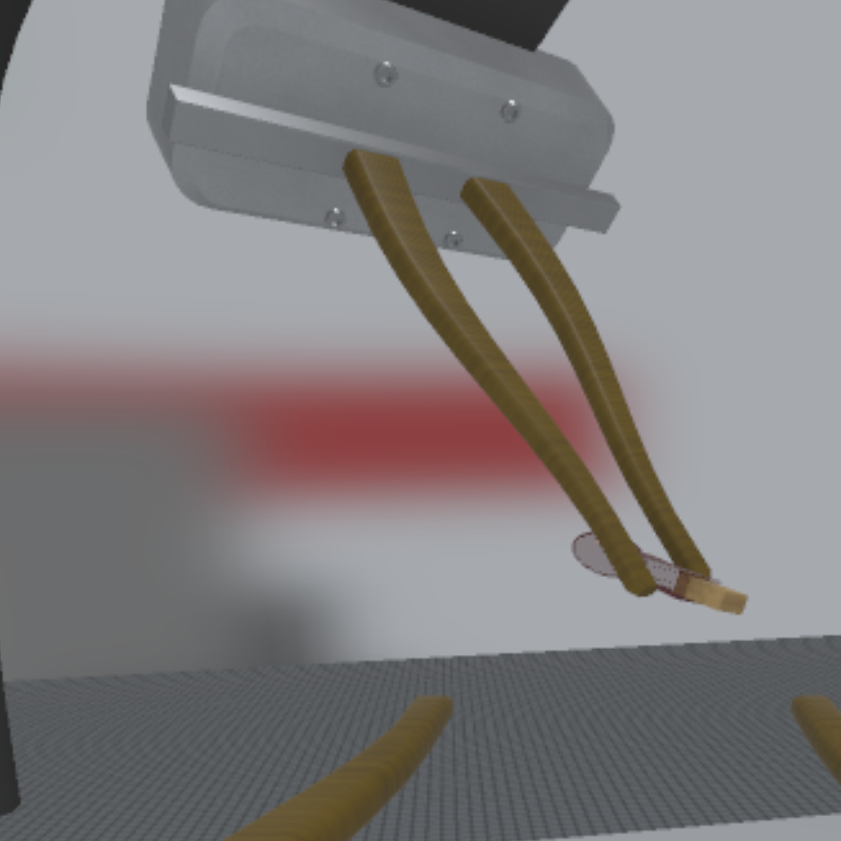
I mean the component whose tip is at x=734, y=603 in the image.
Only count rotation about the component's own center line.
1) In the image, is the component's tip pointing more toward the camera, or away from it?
toward

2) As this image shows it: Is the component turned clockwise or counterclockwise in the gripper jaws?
clockwise

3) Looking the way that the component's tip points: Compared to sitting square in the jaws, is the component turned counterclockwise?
yes
